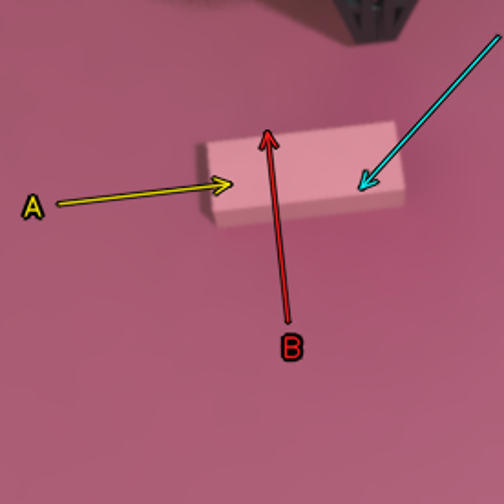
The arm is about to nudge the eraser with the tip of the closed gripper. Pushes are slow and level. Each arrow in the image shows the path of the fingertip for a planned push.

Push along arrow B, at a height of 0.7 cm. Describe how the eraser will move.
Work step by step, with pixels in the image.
The push goes from (288, 321) to (267, 132).
In the image, it goes mostly up.
The center of mass is at (305, 174).
The push's line passes left of the center of mass.
Pushing up, left of the center of mass, turns it clockwise.
Answer: It slides, and turns clockwise by about 40° (seen from above).
